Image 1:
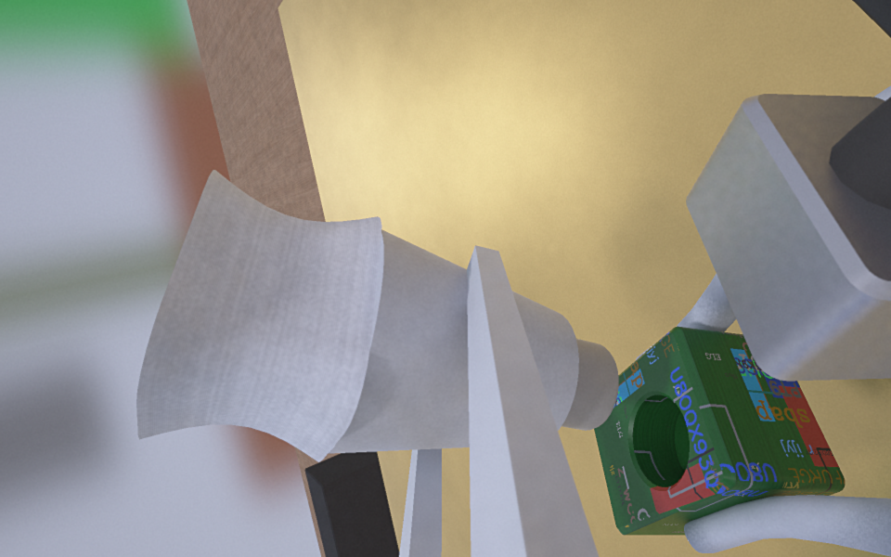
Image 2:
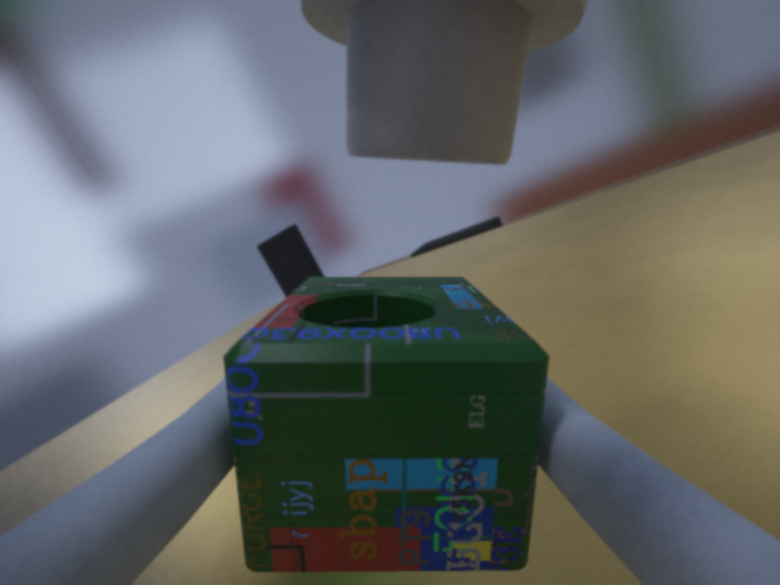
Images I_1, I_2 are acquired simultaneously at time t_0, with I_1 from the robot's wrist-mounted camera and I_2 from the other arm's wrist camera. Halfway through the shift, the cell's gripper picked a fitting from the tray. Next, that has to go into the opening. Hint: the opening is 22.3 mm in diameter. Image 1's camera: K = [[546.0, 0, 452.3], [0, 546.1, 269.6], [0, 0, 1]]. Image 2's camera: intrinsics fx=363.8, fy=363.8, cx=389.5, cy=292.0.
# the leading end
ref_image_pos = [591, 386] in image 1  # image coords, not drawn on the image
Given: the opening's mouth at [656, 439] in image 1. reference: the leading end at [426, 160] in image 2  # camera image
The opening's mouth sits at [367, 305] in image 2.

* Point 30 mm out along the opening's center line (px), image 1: [548, 433]
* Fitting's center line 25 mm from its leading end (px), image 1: [498, 367]
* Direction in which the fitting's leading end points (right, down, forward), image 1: [0.91, 0.24, 0.33]
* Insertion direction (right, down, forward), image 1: [0.95, 0.13, 0.27]
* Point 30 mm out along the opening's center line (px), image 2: [365, 109]
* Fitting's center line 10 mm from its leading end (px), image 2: [433, 70]
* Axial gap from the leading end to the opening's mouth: 21.7 mm
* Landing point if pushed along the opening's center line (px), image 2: [422, 323]
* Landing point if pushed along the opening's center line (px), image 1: [669, 393]
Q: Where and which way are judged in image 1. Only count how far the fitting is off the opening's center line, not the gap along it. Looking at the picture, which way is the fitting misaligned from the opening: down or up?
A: Up
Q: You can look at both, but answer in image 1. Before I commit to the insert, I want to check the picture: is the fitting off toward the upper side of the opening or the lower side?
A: It's off toward the upper side in the picture.
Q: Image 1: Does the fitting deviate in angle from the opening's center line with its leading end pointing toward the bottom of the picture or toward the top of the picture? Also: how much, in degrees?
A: Down, 6°
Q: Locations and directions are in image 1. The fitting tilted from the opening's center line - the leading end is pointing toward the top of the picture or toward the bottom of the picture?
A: Down
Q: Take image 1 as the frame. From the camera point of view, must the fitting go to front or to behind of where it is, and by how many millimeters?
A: To behind, 5.3 mm
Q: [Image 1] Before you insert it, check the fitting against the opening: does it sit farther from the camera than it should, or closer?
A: Closer
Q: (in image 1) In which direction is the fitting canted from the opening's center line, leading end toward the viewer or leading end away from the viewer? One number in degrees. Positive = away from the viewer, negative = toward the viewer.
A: 5
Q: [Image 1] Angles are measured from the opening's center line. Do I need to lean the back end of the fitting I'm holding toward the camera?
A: No.
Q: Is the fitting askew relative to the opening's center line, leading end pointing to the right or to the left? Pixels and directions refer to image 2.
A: Left
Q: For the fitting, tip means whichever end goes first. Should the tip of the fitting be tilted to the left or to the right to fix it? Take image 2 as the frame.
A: The tip should be tilted to the right.
